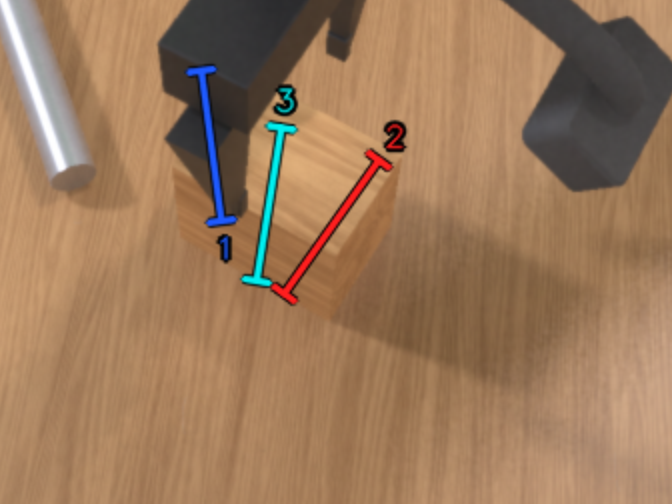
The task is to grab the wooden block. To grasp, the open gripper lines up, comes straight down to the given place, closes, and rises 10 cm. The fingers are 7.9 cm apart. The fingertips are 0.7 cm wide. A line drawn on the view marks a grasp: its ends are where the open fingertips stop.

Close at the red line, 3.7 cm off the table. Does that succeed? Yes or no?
Yes
